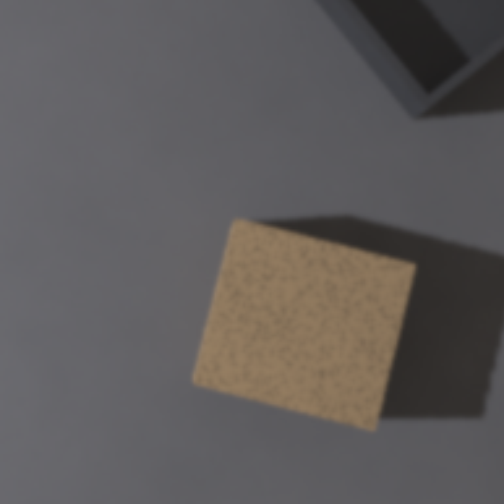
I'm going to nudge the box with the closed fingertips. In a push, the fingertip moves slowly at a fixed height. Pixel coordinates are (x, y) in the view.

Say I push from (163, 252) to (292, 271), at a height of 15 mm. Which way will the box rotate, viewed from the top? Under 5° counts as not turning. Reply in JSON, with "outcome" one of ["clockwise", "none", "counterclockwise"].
{"outcome": "clockwise"}
